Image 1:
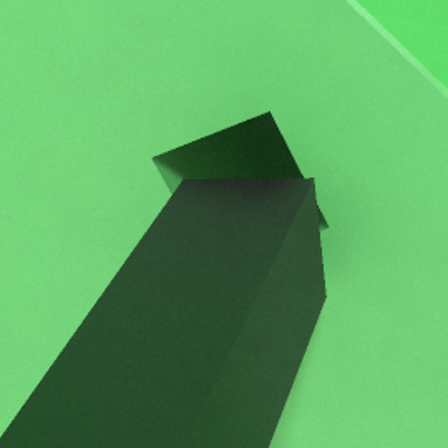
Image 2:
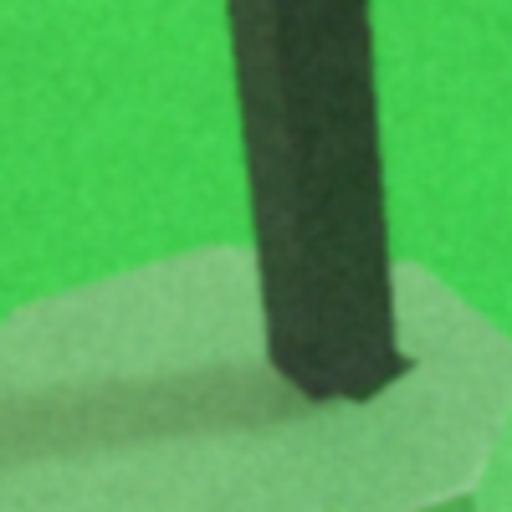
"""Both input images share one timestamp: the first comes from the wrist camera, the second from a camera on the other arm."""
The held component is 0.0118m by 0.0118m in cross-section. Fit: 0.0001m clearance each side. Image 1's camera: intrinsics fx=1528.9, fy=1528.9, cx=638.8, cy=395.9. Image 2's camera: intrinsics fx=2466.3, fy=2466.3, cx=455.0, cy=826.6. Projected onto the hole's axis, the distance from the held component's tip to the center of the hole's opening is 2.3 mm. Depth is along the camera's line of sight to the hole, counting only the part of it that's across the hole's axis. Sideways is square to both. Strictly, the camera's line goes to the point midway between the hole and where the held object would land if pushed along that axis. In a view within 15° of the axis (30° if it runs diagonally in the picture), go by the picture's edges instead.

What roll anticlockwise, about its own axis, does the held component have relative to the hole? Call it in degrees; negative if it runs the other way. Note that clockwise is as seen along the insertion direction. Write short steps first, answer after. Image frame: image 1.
Across its leading end, its midline runs from (192, 239) to (320, 238)
Matched to the hole, that would run from (199, 260) to (314, 217)
So it's rolled about 21° clockwise
So: -21

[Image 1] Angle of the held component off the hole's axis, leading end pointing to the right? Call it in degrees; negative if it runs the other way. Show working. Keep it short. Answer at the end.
Leading end at (256, 239)
30 mm back along its center line: (178, 387)
If it were straight, that would be at (178, 387)
The difference has a component of 0.0 px to the left
At about 13.74 px/mm, that's 0.0 / 13.74 = 0.0 mm
Its tail end leans asin(0.0 / 30) = 0° that way
So: 0

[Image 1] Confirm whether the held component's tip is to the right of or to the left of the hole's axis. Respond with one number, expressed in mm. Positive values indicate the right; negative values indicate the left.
+3.2

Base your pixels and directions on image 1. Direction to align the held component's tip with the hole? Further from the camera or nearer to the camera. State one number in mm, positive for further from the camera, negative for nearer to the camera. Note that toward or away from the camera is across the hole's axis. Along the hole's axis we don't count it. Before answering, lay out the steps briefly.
Image 1: leading end at (256, 239), hole at (241, 193)
Image 2: leading end at (333, 367), hole at (355, 369)
Let g be the gap along the axis, d the offset away from image 1's camera, and s the offset to the right in image 1
s ≈ 3.2 mm
In image 1 it looks 3.0 mm out along the axis: 0.4 g + 0.92 d - 0.02 s = 3.0
In image 2 it looks 0.4 mm out along the axis: 0.86 g + 0.05 d - 0.52 s = 0.4
Solving: g = 2.3 mm, d = 2.3 mm
So: -2.3
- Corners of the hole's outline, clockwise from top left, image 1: (151, 157), (269, 111), (329, 227), (214, 271)
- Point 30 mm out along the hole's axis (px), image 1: (159, 330)
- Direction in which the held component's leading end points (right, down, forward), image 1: [-0.03, -0.46, 0.89]
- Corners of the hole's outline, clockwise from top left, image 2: (286, 377), (348, 334), (423, 361), (362, 405)
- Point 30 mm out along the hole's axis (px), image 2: (334, 144)
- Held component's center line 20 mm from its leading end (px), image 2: (318, 219)
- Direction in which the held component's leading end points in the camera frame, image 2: [0.05, 0.74, 0.67]
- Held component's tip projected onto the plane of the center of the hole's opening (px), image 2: (335, 383)
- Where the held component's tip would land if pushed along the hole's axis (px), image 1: (261, 230)
